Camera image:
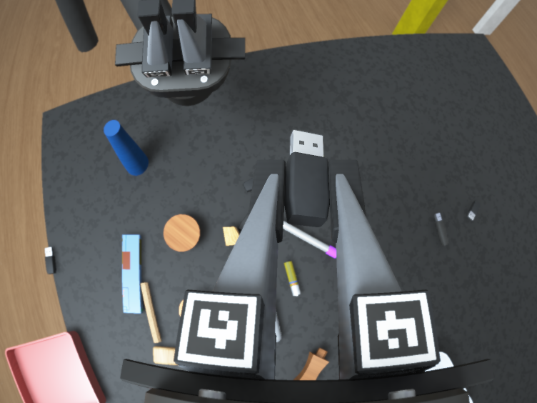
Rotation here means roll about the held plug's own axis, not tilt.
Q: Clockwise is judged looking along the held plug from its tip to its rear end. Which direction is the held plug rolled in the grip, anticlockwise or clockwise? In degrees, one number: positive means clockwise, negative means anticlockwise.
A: -17
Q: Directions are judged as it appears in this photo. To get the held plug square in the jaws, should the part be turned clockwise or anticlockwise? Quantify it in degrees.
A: anticlockwise, 17°
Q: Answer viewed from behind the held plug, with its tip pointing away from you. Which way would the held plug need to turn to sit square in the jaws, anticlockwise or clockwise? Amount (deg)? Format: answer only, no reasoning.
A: anticlockwise, 17°
